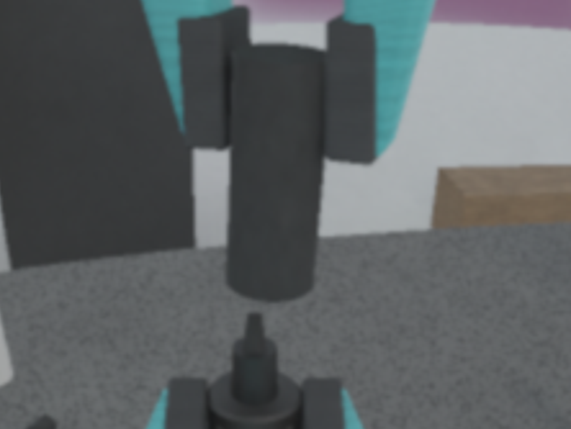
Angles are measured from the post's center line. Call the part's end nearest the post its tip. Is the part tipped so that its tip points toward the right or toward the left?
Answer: Its tip points toward the left.

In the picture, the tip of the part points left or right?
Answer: left

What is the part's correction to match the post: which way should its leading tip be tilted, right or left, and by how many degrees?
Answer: Right, 3 degrees

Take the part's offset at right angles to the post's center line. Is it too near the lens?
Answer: Yes

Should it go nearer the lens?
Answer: No

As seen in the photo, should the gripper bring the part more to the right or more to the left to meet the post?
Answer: It should bring it more to the left.
